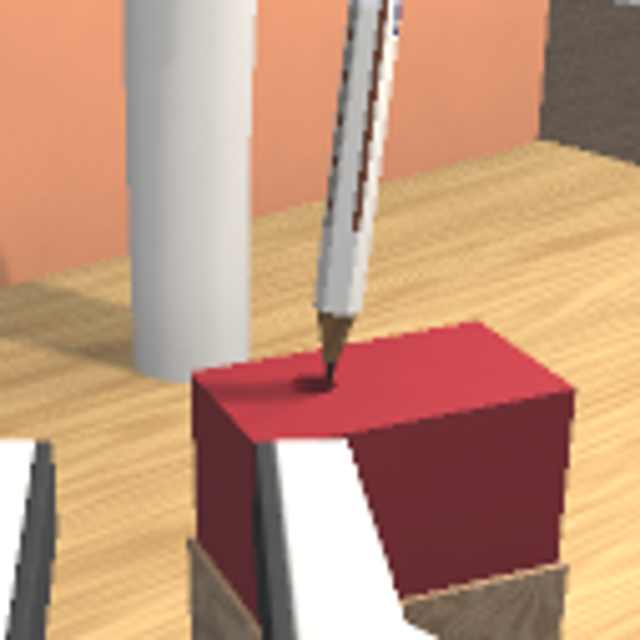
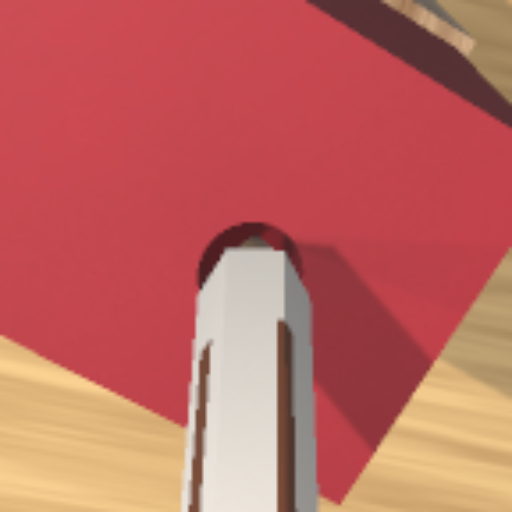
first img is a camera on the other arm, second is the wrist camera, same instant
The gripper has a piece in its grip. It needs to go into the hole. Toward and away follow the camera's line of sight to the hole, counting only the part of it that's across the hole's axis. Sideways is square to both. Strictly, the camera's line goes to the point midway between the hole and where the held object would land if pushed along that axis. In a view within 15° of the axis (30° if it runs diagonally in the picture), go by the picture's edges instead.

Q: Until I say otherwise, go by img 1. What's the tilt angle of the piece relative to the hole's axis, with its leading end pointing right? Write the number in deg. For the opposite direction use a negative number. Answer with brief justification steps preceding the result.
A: Leading end at (328, 379)
50 mm back along its center line: (356, 155)
If it were straight, that would be at (331, 162)
The difference has a component of 25.1 px right
At about 4.72 px/mm, that's 25.1 / 4.72 = 5.3 mm
Its rear end leans asin(5.3 / 50) = 6° that way, so its leading end points left
Answer: -6
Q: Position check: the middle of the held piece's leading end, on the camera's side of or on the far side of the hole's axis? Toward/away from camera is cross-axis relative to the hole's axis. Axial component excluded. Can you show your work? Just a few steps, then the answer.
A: Img 1: leading end at (328, 379), hole at (312, 384)
Img 2: leading end at (255, 240), hole at (250, 274)
Let g be the gap along the axis, d the offset away from img 1's camera, and s the offset to the right in img 1
s ≈ 3.7 mm
In img 1 it looks 1.2 mm out along the axis: 0.91 g + 0.42 d = 1.2
In img 2 it looks 2.0 mm across the axis (right is positive): -0.99 d - 0.15 s = 2.0
Solving: g = 2.5 mm, d = -2.6 mm
Answer: camera's side
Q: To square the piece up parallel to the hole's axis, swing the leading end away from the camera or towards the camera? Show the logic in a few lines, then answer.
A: If it were straight, the piece would be seen about 66° from end-on
It's seen about 74° from end-on
Its rear end leans 74 - 66 = 8° away from the camera, so its leading end points towards the camera
Answer: away
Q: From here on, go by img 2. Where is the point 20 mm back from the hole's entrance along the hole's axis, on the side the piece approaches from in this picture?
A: (286, 345)
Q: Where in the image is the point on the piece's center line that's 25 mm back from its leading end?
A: (253, 329)
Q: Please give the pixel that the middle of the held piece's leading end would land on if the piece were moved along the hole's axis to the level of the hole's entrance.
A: (251, 232)
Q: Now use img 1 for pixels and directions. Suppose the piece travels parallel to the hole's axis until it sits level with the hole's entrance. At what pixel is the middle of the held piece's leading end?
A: (328, 389)
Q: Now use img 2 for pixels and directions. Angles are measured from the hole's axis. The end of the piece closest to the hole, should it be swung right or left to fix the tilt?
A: It should be swung left.
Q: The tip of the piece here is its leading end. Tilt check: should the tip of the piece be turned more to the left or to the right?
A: left
